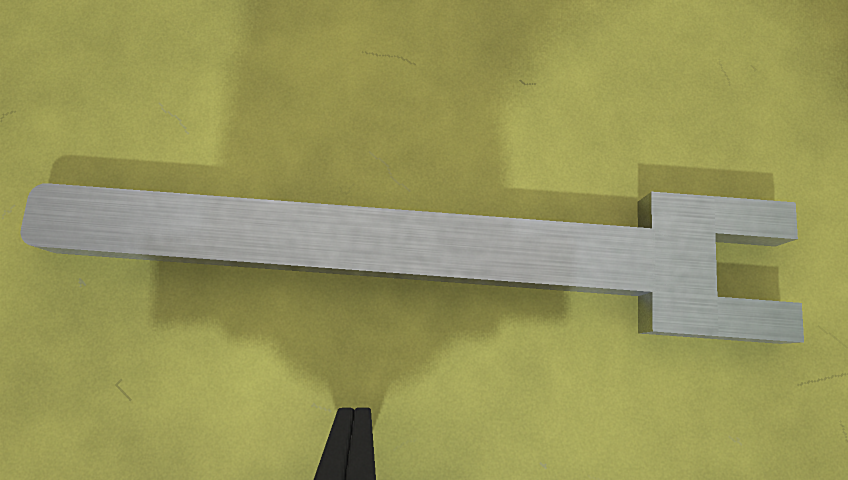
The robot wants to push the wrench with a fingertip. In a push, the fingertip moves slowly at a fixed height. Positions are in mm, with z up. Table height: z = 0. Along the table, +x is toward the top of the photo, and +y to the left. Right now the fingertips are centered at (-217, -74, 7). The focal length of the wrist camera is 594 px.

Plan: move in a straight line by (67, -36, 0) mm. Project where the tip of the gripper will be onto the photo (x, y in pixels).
(477, 201)

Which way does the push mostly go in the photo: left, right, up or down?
up

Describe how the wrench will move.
It slides along with almost no turn.

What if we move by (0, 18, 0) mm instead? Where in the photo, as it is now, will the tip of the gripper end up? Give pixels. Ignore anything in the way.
(291, 425)

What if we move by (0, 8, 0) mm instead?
(327, 425)

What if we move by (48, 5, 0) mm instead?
(344, 260)

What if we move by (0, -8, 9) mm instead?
(382, 428)

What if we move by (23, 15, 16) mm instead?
(294, 342)

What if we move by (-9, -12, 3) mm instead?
(396, 462)

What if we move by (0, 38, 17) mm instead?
(199, 432)
